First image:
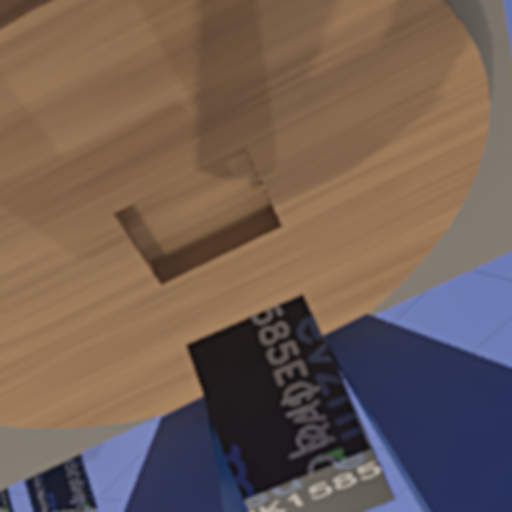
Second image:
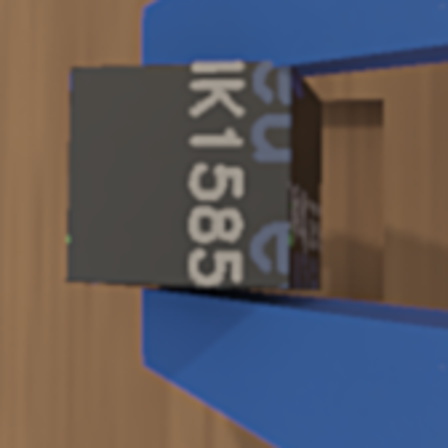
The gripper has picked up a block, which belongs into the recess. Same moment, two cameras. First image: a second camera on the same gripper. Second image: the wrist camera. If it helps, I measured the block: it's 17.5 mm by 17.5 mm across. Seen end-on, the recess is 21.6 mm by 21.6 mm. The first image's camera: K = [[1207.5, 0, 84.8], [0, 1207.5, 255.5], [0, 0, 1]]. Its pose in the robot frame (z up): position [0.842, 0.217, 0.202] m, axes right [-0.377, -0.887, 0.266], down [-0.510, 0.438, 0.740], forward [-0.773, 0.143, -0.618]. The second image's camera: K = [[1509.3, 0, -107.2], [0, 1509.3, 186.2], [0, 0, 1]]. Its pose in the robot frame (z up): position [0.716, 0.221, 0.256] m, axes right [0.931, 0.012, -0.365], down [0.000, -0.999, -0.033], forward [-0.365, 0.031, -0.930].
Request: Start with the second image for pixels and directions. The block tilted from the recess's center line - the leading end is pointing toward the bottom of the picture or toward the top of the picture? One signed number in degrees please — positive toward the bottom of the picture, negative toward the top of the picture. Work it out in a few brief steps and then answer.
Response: Leading end at (225, 195)
20 mm back along its center line: (186, 178)
If it were straight, that would be at (186, 188)
The difference has a component of 10.3 px toward the top of the picture
At about 12.24 px/mm, that's 10.3 / 12.24 = 0.8 mm
Its back end leans asin(0.8 / 20) = 2° that way, so its leading end points toward the bottom of the picture
So: +2
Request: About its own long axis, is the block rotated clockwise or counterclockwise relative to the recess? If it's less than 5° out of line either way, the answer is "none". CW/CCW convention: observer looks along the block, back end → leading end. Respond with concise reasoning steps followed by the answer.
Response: Across its leading end, its midline runs from (224, 288) to (226, 103)
Matched to the recess, that would run from (224, 288) to (226, 103)
So it's rolled about 0°
So: none
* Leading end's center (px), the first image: (260, 347)
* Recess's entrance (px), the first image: (201, 220)
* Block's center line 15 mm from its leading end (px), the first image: (295, 437)
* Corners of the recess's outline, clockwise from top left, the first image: (112, 213), (245, 147), (282, 226), (160, 285)
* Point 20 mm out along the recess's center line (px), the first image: (246, 321)
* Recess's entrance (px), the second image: (279, 200)
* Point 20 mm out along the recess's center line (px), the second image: (252, 194)
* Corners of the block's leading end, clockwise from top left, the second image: (135, 104), (322, 101), (321, 291), (132, 286)
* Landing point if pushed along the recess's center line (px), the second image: (260, 201)
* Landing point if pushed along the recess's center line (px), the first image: (205, 226)
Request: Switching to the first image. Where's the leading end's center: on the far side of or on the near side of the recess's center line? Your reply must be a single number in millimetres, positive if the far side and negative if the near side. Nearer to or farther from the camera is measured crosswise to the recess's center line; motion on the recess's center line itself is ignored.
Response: +2.0
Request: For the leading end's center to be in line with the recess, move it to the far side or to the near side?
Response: Near side
